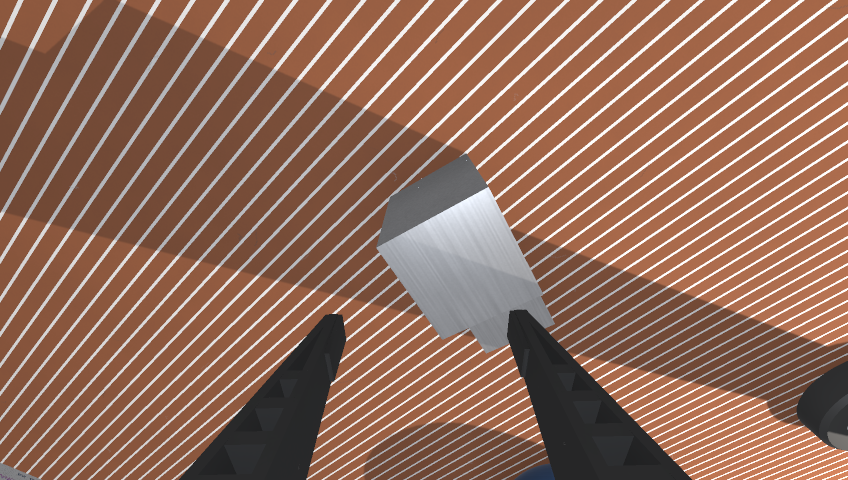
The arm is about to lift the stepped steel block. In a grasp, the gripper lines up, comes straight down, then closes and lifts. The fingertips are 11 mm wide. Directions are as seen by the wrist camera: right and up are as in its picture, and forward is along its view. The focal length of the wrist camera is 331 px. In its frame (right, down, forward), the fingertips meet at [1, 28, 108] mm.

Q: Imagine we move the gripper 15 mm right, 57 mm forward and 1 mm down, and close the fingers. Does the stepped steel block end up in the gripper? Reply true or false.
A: false
